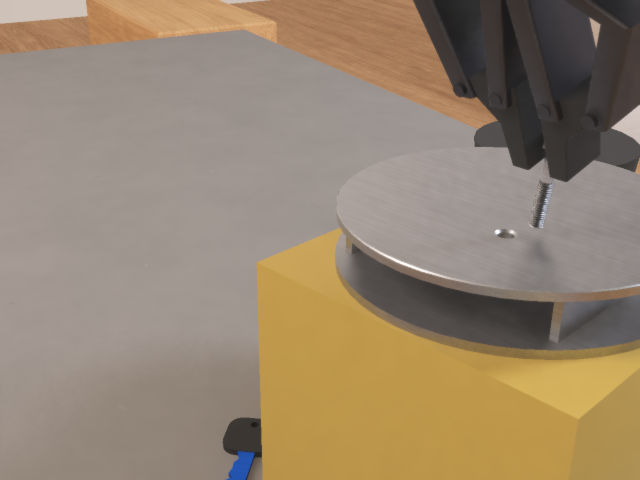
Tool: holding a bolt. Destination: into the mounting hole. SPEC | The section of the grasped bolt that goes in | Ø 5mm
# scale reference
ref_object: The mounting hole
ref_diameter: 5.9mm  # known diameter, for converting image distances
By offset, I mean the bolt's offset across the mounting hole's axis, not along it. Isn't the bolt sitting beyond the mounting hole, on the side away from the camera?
Yes
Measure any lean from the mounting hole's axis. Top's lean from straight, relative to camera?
5° toward the camera.
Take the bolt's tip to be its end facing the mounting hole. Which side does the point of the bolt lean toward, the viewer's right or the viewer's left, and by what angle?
The viewer's left, 6°
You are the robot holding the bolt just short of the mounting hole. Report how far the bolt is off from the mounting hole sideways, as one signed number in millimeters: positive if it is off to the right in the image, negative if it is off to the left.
+9.1 mm
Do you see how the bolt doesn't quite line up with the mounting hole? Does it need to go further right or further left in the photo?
It needs to go further left.
